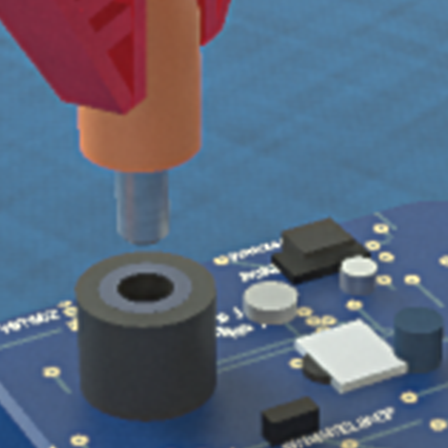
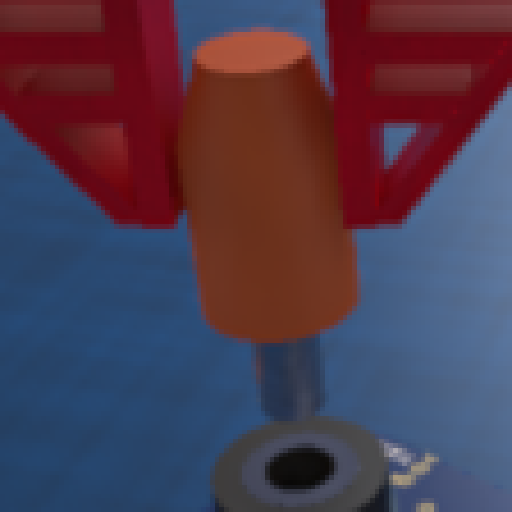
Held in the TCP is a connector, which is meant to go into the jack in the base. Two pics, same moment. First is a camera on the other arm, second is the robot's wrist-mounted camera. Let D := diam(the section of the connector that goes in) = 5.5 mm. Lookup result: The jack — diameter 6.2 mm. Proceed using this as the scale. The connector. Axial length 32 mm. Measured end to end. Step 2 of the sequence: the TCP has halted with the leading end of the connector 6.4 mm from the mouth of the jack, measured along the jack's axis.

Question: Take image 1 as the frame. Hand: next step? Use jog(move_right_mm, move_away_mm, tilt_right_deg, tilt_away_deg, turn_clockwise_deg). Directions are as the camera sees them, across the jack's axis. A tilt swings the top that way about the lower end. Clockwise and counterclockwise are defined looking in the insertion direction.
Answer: jog(0.0, -0.1, 0, 0, 0)
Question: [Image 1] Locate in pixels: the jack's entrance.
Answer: (145, 288)
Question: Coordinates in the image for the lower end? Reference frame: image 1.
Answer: (143, 236)
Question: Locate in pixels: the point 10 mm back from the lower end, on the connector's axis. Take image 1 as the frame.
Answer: (141, 151)
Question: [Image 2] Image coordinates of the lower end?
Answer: (294, 409)
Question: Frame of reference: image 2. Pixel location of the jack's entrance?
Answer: (300, 468)
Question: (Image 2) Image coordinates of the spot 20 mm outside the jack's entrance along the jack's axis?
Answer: (277, 270)
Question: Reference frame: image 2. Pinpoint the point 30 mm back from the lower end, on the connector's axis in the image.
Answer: (254, 77)
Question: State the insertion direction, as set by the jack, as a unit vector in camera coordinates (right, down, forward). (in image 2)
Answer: [0.00, 0.86, 0.51]
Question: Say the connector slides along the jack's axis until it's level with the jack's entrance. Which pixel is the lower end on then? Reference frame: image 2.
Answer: (301, 468)
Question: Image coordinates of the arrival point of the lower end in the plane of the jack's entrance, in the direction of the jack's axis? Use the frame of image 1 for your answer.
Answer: (145, 287)
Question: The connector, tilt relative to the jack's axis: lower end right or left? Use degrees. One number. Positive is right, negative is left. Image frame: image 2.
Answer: 0
